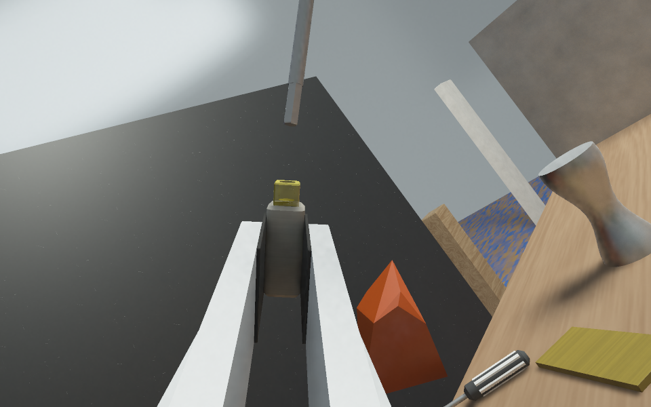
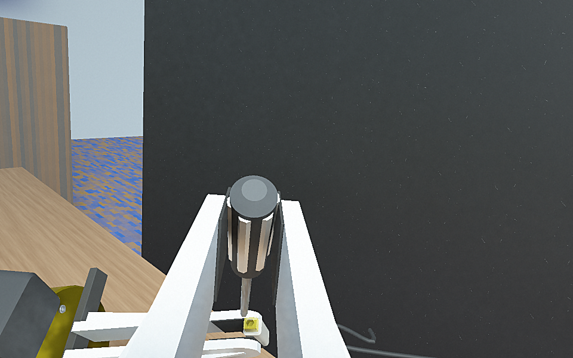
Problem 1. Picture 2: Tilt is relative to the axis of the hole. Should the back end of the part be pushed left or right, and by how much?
Left, 15.1°
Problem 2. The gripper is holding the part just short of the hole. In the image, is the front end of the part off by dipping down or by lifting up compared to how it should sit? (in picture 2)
up
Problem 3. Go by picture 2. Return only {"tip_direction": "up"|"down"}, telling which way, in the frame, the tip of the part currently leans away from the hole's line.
{"tip_direction": "up"}
